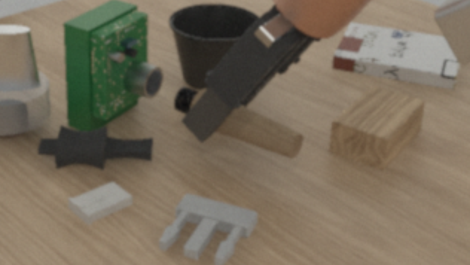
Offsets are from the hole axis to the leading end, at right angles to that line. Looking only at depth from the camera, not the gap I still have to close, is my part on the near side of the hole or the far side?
It's on the far side.
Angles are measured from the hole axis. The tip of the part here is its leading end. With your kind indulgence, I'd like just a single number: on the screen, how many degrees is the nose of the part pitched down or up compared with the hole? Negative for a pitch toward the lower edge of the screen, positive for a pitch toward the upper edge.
+3°
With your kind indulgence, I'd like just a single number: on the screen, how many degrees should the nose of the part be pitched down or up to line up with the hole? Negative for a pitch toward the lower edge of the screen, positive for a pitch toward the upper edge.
-3°
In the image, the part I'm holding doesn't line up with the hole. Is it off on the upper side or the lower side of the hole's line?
lower
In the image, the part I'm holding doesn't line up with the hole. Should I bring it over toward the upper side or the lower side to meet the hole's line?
upper
